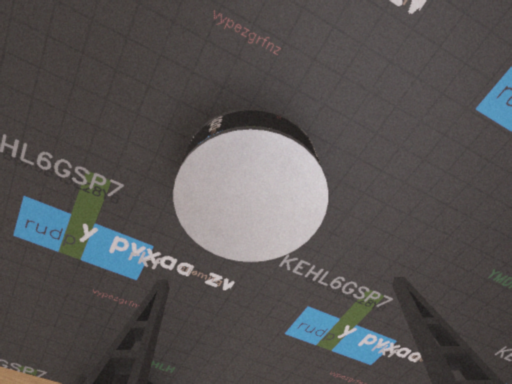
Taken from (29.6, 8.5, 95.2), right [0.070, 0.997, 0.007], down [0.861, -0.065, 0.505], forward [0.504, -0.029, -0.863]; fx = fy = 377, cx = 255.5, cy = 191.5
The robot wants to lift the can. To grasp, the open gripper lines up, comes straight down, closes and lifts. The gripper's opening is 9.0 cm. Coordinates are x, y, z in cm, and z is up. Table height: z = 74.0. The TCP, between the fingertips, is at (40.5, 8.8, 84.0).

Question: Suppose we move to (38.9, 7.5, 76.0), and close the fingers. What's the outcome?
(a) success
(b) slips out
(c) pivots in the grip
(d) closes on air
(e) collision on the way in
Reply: a

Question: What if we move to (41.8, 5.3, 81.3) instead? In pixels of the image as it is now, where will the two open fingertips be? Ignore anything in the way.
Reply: (111, 269) and (297, 267)

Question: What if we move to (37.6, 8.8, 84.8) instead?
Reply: (148, 240) and (410, 237)
